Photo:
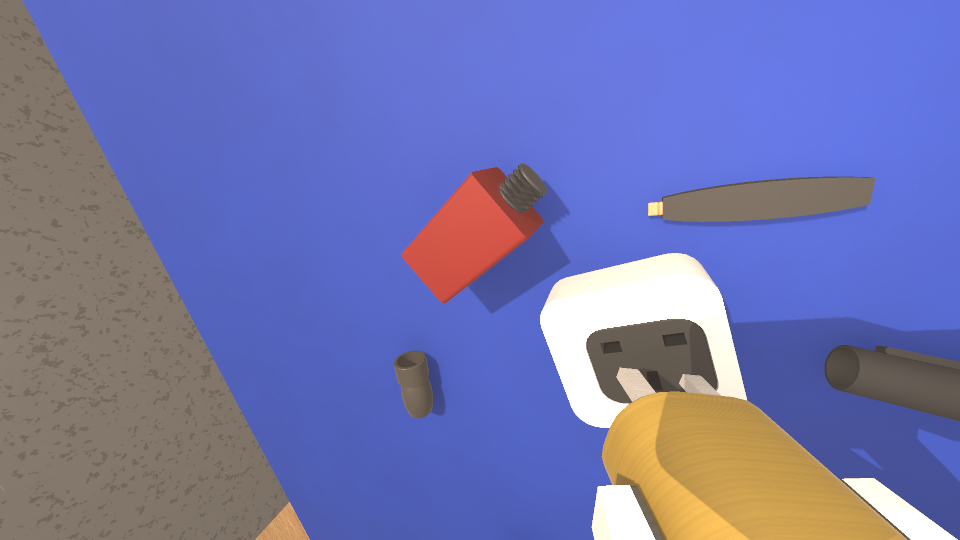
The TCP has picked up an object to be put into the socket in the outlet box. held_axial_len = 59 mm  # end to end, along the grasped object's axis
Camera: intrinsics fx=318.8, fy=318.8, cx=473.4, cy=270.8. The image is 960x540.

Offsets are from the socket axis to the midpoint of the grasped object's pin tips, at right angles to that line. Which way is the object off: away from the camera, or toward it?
away

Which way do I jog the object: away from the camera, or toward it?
toward

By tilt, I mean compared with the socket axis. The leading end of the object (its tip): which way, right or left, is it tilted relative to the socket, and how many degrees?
Left, 23°

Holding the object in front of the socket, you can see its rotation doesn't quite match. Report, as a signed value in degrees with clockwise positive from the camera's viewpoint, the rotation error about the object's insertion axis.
+31 degrees

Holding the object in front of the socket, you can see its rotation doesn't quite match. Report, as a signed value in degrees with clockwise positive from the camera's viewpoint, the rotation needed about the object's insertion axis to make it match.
-31 degrees

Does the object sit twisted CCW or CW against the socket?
It sits twisted 31° CW.

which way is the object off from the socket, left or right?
left

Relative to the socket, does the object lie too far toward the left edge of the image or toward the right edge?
It lies too far toward the left edge.
